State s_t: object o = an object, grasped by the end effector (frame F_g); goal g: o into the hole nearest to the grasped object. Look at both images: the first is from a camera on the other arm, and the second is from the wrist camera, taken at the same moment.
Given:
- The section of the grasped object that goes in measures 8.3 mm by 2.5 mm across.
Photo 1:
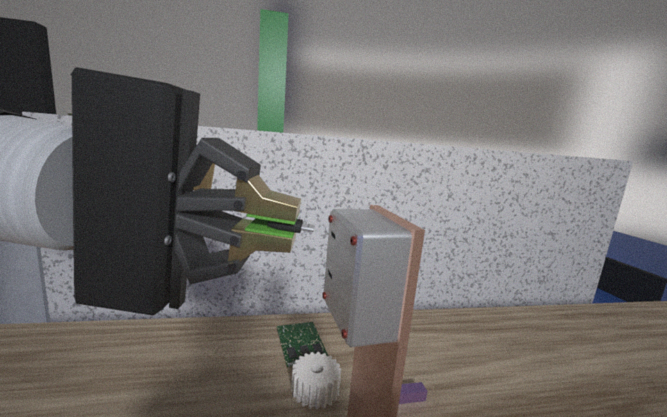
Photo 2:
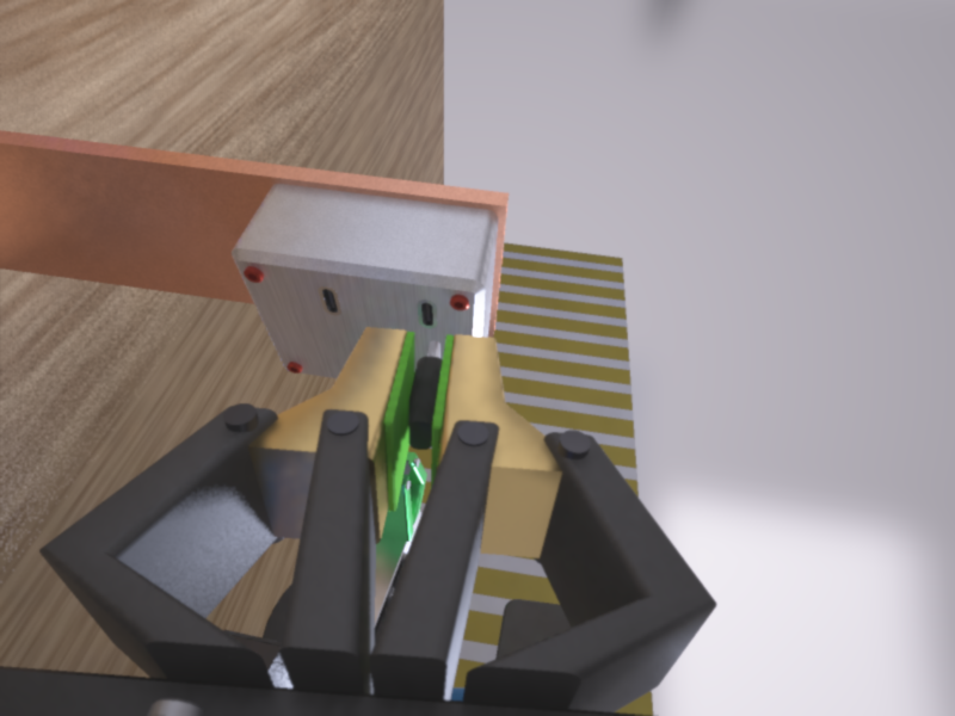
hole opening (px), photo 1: (333, 235)
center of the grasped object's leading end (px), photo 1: (314, 228)
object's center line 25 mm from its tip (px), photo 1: (269, 221)
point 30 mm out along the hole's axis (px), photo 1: (280, 235)
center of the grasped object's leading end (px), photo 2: (434, 354)
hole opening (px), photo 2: (427, 314)
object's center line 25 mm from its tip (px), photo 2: (420, 435)
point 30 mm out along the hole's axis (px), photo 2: (398, 423)
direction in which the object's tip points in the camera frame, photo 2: [0.04, -0.61, 0.79]
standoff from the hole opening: 11 mm
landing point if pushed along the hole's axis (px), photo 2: (444, 316)
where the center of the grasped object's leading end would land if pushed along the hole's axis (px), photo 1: (334, 228)
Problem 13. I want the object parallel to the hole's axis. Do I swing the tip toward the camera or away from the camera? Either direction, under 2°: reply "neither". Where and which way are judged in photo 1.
away
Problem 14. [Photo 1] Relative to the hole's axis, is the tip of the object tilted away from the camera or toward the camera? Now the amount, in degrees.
toward, 14°
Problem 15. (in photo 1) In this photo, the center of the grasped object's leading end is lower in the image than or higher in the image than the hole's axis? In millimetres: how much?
higher, 4 mm
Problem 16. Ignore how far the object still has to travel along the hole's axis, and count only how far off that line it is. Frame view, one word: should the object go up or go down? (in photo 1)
down
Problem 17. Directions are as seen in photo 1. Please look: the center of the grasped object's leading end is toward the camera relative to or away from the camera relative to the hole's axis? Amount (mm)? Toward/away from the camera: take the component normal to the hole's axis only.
toward, 1 mm
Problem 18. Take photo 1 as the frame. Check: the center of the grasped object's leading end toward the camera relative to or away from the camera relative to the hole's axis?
toward
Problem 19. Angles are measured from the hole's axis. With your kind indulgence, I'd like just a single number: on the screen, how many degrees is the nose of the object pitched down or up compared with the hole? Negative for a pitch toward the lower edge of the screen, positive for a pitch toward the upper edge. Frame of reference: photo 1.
-10°
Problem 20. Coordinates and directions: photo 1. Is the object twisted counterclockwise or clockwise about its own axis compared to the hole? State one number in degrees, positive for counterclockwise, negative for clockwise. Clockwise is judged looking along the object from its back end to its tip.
0
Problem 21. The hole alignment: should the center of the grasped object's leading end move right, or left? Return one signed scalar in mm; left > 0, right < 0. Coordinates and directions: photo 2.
+4
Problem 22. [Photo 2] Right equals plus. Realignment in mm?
-4 mm
